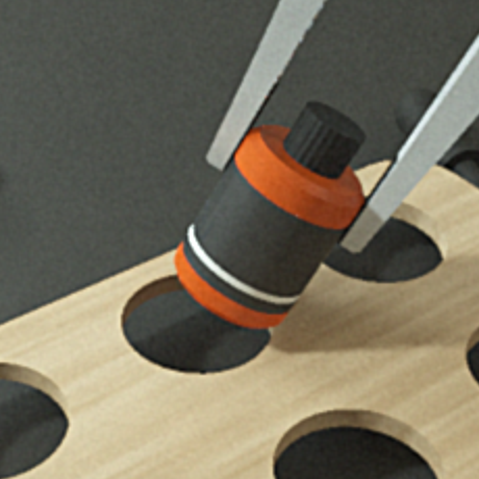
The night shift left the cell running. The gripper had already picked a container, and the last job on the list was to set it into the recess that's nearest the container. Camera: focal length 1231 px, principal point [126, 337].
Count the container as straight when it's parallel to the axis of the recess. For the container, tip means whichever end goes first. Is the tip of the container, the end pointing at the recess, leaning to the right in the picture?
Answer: No

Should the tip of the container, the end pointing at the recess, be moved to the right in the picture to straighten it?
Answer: Yes

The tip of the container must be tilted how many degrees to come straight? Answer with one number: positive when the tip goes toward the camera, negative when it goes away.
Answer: -11.7°

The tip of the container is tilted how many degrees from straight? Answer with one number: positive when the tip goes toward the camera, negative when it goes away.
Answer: +11.7°

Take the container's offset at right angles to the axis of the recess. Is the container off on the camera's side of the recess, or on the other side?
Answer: the other side

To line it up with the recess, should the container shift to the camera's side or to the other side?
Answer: the camera's side

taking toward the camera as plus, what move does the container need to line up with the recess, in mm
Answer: +4.5 mm

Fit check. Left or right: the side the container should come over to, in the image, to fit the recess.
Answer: Left

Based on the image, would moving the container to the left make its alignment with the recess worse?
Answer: No

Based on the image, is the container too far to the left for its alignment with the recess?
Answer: No
